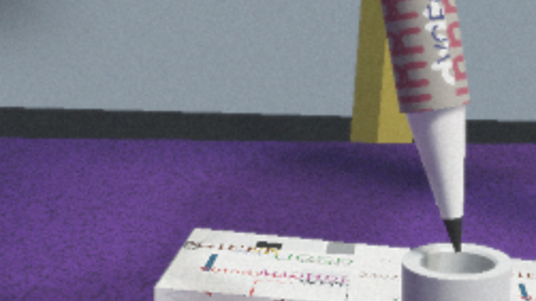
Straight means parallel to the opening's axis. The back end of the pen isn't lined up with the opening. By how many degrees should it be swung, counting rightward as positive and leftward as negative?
+10.8°
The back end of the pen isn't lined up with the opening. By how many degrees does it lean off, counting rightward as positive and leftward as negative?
-10.8°
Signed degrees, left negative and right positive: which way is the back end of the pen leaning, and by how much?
-10.8°
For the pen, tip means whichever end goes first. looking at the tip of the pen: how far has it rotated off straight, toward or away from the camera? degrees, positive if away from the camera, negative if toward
-5.9°
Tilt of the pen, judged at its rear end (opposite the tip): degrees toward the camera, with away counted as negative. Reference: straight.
-5.9°
